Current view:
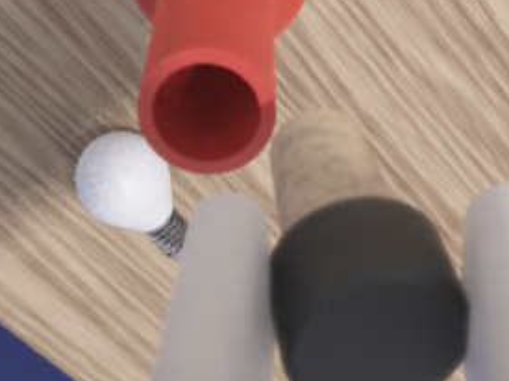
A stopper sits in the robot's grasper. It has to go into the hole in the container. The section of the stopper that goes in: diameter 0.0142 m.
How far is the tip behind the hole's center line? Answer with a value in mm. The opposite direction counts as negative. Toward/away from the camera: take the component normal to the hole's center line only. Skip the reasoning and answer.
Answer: 1.5
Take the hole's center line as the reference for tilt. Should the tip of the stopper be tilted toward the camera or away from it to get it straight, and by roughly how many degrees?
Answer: Away from the camera, 2°
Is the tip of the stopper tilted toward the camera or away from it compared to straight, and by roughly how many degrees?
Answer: Toward the camera, 2°
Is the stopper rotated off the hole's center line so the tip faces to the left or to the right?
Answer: Left
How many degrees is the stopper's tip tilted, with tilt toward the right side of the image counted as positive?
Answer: -7°
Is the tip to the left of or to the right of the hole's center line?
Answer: Right
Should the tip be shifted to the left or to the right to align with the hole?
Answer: Left
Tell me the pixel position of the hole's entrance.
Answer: (206, 114)
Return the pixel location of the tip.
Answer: (316, 151)
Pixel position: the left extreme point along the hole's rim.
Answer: (151, 114)
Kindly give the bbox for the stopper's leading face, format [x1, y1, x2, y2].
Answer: [269, 108, 363, 191]
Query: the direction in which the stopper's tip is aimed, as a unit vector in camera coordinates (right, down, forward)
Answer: [-0.13, -0.66, 0.74]
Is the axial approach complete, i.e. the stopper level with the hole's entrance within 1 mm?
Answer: No
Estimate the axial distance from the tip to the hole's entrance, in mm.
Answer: 7.5 mm
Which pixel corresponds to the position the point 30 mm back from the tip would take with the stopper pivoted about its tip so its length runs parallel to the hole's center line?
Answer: (329, 293)
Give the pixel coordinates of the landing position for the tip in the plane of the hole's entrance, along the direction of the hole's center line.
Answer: (314, 123)
